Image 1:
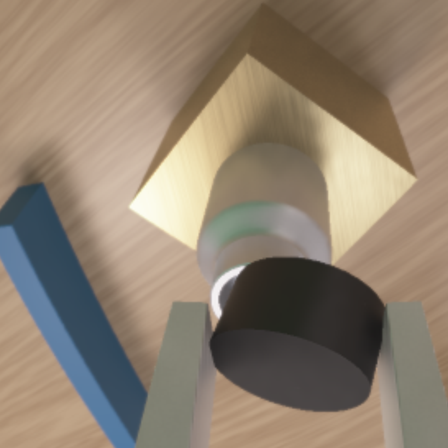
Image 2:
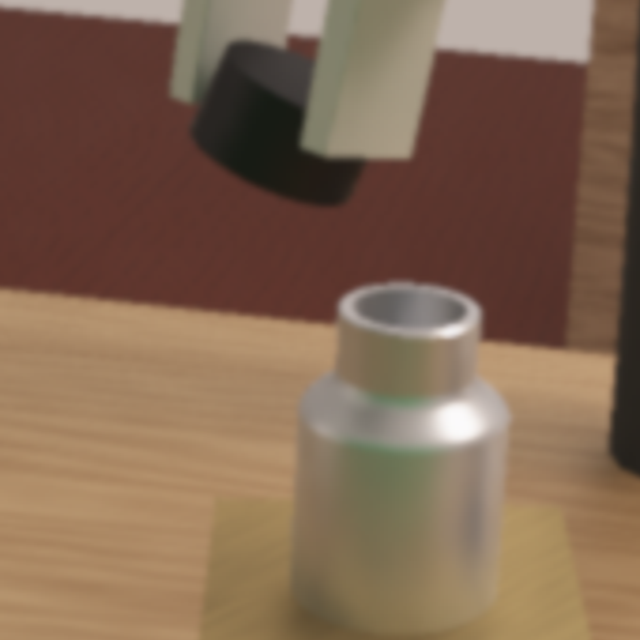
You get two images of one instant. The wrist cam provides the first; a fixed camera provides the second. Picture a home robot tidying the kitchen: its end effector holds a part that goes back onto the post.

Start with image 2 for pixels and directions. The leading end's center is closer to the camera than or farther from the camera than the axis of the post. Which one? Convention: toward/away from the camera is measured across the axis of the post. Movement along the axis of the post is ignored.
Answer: closer
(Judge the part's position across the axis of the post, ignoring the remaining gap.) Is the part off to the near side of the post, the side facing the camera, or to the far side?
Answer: near
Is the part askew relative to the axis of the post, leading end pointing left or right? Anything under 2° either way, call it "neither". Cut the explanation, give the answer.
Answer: left
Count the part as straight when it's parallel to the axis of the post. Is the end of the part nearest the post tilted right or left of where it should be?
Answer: left
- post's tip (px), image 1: [259, 302]
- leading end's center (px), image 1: [309, 304]
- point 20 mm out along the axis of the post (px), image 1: [254, 353]
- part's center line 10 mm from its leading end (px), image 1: [297, 343]
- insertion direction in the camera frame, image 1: [0.01, -0.37, 0.93]
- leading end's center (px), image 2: [269, 163]
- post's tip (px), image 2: [409, 308]
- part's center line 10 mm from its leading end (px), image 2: [291, 117]
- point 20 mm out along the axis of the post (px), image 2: [415, 211]
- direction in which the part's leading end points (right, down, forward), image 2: [-0.43, 0.87, 0.24]
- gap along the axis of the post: 30 mm
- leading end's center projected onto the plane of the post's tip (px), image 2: [263, 312]
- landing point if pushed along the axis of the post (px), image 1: [308, 227]
